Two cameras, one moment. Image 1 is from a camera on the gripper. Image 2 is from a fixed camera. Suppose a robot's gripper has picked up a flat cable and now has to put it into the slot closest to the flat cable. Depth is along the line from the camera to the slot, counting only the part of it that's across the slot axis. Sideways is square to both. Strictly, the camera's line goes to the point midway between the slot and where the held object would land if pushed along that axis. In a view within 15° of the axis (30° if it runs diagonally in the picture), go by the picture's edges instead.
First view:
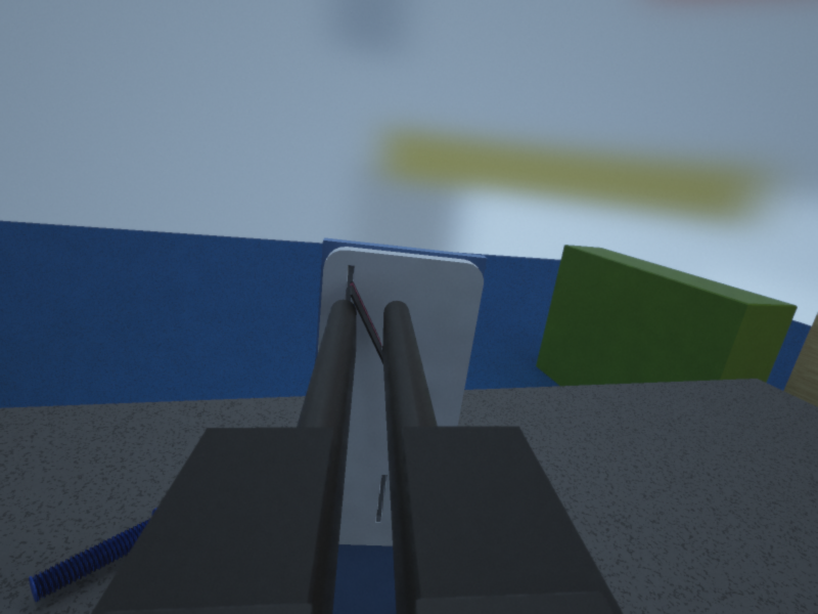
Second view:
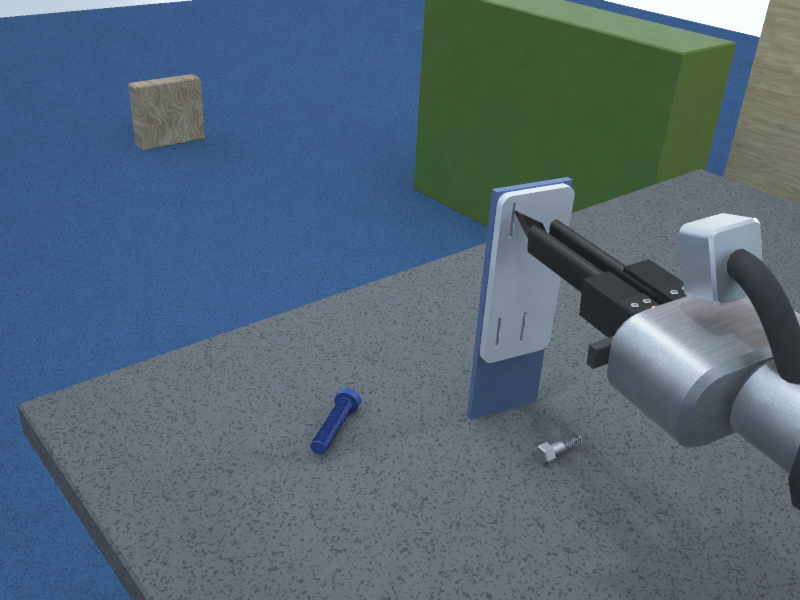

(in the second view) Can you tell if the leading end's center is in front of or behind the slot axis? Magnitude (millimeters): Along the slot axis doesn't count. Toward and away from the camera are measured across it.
7.0 mm behind

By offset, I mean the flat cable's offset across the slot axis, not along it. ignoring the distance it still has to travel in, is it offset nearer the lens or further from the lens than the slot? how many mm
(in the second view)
further from the lens, 7.0 mm

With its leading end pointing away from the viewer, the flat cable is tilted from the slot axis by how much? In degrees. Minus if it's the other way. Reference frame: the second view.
3

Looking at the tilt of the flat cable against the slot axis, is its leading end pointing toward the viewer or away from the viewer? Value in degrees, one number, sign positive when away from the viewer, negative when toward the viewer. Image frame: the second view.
3

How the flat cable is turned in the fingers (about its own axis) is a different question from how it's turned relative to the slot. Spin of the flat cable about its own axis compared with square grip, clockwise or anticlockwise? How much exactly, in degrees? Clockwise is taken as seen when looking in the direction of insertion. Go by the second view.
26° anticlockwise

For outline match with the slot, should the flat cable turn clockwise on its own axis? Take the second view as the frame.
yes

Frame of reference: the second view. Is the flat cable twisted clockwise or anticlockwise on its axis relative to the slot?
anticlockwise

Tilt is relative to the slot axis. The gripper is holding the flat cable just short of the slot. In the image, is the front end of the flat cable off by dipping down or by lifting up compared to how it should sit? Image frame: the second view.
down
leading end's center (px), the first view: [365, 311]
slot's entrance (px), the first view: [348, 299]
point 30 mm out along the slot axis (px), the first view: [342, 330]
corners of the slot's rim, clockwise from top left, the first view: [348, 265], [354, 266], [348, 331], [343, 330]
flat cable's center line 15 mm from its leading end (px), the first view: [366, 320]
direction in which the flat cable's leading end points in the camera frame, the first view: [-0.12, -0.19, 0.97]
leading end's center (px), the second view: [521, 224]
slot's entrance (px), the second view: [512, 220]
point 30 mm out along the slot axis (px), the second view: [539, 240]
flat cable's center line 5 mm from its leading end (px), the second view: [526, 226]
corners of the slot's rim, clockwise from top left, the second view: [513, 203], [516, 203], [511, 237], [509, 237]
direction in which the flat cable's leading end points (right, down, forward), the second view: [-0.48, -0.35, 0.80]
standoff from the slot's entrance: 1.3 mm
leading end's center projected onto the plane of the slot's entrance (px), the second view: [520, 223]
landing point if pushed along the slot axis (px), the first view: [365, 310]

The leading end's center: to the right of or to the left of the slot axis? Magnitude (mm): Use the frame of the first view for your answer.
6.3 mm right

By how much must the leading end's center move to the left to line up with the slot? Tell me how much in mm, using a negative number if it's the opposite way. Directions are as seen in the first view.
6.3

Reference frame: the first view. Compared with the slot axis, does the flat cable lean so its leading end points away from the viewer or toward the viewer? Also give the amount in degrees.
8° away

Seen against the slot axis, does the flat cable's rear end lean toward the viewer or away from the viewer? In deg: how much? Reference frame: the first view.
8° toward
